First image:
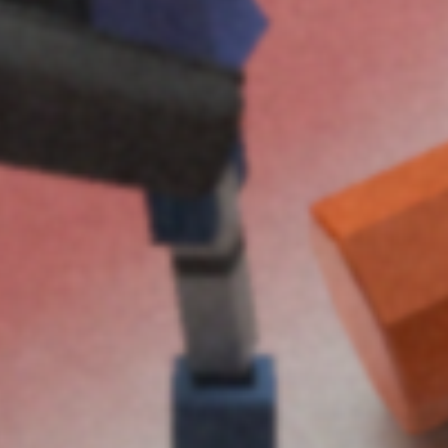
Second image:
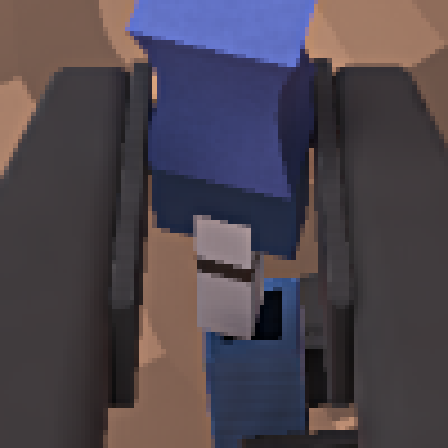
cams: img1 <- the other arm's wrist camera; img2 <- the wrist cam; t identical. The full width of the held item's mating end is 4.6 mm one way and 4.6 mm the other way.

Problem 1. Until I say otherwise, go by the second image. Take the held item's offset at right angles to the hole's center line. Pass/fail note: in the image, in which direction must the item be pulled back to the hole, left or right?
Right

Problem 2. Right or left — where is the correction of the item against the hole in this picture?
Right

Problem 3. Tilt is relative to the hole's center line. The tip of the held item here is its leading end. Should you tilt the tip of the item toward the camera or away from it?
toward

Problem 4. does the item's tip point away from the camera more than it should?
yes

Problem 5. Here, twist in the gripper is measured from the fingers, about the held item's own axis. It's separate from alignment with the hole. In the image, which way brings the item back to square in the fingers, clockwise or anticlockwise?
anticlockwise

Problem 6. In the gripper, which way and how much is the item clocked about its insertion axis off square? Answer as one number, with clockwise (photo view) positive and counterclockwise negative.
15°

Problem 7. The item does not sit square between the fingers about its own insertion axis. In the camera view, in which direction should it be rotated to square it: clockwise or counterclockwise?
Counterclockwise

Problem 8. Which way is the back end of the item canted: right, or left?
It's canted right.

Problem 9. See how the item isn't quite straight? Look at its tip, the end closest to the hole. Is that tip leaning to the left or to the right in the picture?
Left

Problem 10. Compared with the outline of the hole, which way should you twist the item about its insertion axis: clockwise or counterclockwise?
Twist it counterclockwise.
